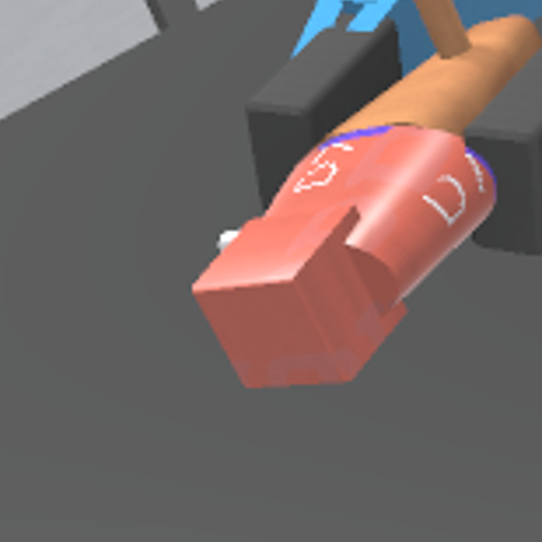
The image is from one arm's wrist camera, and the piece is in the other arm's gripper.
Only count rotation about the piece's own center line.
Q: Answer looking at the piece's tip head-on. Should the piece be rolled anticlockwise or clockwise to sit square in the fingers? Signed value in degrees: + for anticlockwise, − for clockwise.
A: -17
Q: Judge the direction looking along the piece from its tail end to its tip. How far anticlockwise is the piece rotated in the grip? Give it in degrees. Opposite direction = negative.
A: -17
